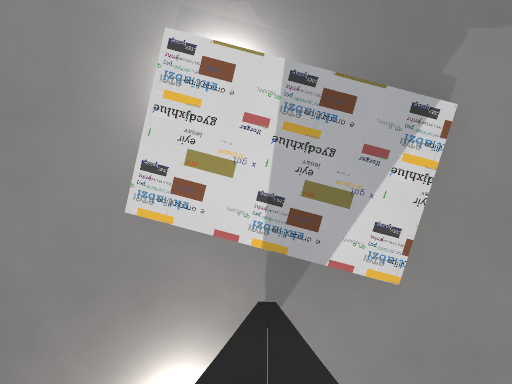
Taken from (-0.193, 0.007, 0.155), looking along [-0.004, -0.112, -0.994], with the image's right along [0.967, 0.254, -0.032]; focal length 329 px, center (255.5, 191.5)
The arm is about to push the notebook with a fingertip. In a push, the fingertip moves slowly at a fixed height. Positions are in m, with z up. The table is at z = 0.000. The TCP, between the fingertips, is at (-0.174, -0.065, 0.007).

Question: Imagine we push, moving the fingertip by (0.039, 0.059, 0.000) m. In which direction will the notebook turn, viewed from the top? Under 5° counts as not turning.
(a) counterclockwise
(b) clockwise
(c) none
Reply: a

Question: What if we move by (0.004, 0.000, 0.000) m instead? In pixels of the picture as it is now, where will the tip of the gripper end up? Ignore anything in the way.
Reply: (276, 318)

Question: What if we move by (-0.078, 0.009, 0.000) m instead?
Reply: (111, 254)
